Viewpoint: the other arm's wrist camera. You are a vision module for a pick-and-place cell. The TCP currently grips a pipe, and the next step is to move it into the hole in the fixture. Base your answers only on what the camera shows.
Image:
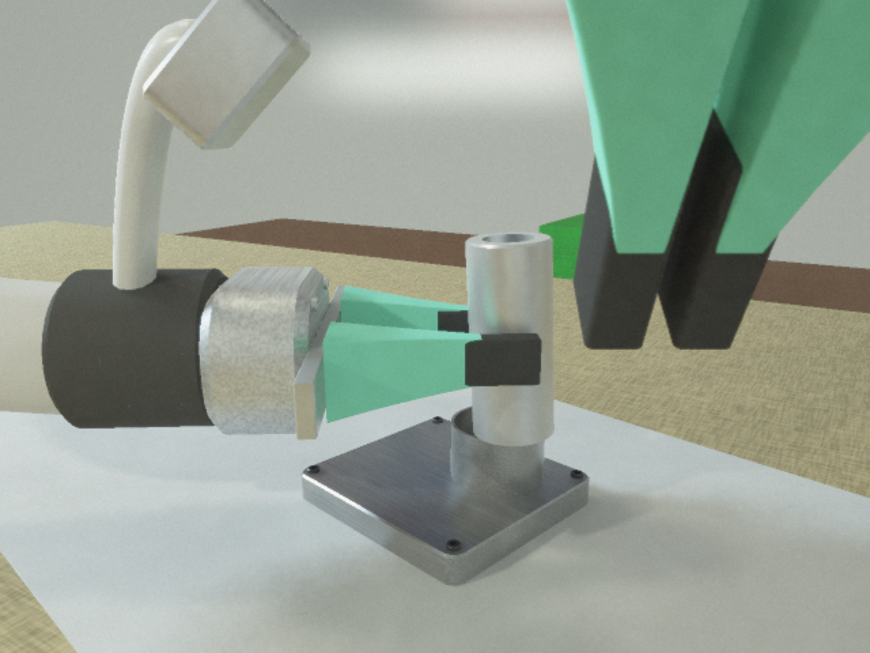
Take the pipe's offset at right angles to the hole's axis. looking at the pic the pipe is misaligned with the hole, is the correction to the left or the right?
to the left
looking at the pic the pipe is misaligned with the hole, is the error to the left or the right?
to the right
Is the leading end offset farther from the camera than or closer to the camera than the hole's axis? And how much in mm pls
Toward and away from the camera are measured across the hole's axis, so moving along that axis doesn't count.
closer, 14.9 mm
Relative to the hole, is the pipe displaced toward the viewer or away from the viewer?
Toward the viewer
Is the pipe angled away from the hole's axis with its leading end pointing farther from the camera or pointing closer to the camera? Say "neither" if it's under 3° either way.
neither
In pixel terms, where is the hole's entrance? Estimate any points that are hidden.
(498, 421)
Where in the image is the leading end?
(513, 428)
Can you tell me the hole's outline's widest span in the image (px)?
88 px
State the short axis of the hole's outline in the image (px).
35 px
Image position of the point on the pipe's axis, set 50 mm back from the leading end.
(510, 303)
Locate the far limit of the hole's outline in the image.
(498, 404)
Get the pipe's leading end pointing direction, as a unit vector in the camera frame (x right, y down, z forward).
[0.05, 0.96, 0.27]
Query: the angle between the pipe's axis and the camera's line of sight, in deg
66°
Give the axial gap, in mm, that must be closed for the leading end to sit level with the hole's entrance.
3.3 mm
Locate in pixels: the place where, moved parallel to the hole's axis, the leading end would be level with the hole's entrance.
(513, 436)
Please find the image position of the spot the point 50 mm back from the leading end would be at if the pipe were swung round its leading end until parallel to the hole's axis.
(516, 302)
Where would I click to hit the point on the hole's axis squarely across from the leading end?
(498, 413)
